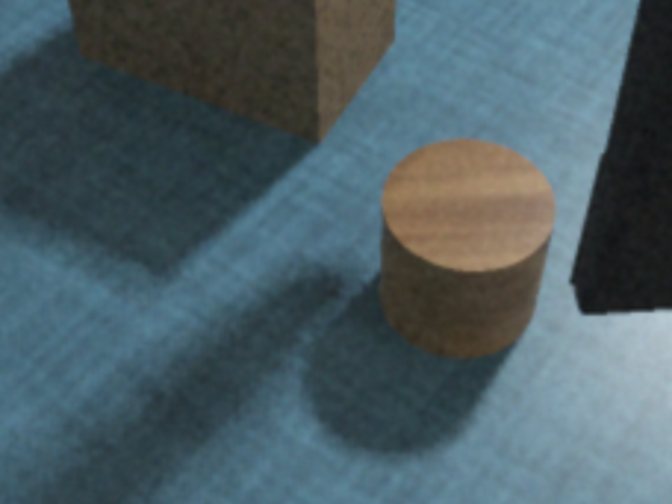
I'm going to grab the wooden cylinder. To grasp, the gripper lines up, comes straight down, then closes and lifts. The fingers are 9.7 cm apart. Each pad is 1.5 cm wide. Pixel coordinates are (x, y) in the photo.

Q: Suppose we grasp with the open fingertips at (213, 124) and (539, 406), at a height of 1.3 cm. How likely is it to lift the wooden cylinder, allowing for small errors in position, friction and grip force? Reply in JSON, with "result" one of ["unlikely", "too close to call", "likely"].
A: {"result": "too close to call"}
